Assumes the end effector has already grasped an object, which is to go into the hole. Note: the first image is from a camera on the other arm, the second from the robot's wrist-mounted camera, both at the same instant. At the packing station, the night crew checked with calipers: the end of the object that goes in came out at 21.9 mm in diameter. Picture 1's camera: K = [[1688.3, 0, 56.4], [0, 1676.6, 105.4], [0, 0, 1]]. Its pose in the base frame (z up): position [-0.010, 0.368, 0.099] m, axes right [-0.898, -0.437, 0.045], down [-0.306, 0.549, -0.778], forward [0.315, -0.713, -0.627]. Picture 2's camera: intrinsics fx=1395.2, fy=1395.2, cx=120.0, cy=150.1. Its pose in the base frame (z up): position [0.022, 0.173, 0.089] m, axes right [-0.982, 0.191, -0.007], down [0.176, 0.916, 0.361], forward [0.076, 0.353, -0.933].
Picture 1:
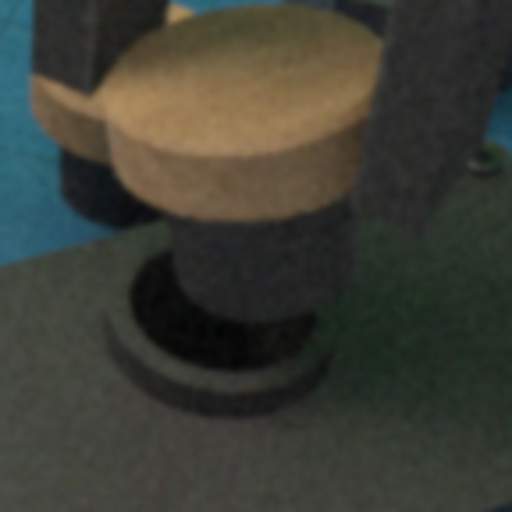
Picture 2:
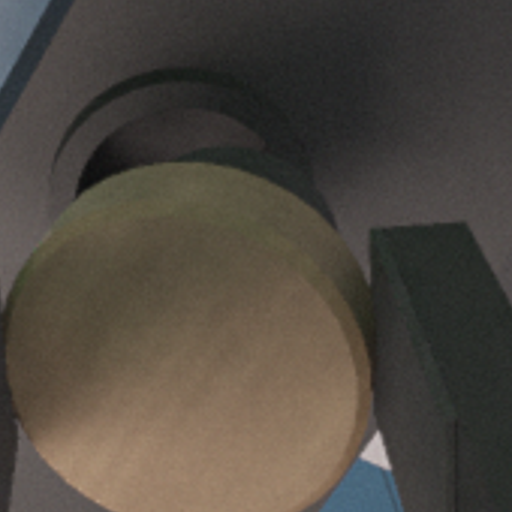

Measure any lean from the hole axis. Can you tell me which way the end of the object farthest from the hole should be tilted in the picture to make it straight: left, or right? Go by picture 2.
Right
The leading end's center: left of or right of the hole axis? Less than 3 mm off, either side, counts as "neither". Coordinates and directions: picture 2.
Right
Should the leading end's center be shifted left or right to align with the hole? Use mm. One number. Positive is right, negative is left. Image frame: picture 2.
-4.8
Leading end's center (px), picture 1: [268, 263]
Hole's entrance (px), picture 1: [222, 302]
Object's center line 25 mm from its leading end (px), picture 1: [245, 76]
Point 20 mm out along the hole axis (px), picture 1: [241, 176]
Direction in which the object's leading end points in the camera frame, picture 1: [0.16, 0.85, 0.51]
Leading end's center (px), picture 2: [234, 244]
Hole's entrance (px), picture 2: [181, 209]
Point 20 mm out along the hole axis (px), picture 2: [189, 299]
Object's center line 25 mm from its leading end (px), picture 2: [179, 374]
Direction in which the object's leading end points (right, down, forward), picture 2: [0.25, -0.36, 0.90]
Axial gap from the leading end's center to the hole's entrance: 9.1 mm
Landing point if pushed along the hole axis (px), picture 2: [228, 206]
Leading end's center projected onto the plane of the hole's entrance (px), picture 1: [258, 319]
